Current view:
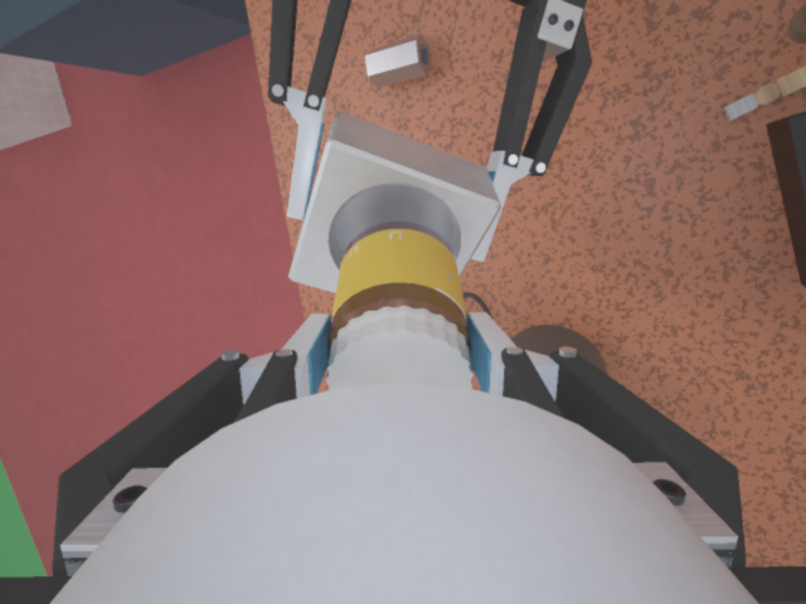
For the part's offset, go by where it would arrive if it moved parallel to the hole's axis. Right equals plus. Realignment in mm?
-2 mm

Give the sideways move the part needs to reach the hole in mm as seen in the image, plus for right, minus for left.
-2 mm

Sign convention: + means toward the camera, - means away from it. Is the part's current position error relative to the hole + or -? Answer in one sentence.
The error is -.
